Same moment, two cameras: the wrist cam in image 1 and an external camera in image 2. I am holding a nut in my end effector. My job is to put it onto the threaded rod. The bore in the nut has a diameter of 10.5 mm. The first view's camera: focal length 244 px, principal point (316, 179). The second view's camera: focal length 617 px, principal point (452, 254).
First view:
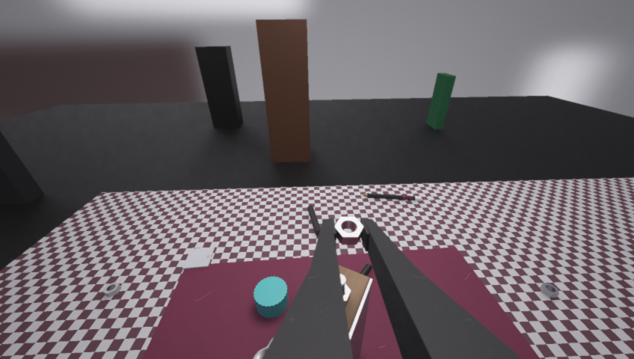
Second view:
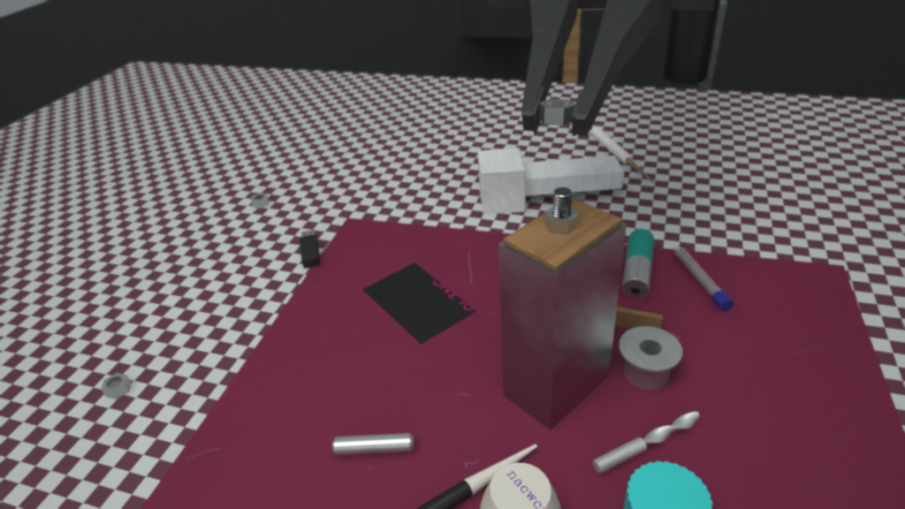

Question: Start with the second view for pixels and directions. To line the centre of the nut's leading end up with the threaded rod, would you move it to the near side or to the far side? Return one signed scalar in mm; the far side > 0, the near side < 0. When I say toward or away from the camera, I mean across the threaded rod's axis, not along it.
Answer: 1.2

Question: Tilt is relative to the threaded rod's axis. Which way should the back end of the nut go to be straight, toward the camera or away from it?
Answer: Toward the camera, by 8°.

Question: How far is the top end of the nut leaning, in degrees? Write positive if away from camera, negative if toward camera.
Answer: +8°
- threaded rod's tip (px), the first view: (339, 279)
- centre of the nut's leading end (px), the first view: (347, 234)
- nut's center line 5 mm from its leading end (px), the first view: (348, 230)
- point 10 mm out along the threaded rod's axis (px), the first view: (340, 270)
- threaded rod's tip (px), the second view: (562, 191)
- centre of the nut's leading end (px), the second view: (556, 120)
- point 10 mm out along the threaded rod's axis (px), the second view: (563, 175)
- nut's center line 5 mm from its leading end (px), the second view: (557, 110)
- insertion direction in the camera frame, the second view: [0.07, 0.80, 0.60]
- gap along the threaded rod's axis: 41.8 mm
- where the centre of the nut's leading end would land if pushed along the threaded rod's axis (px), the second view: (554, 192)
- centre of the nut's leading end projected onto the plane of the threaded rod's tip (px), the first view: (344, 276)

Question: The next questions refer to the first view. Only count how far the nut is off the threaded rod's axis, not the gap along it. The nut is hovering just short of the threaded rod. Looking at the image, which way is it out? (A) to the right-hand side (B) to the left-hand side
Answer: A

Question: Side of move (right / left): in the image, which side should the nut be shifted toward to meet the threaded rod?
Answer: Left
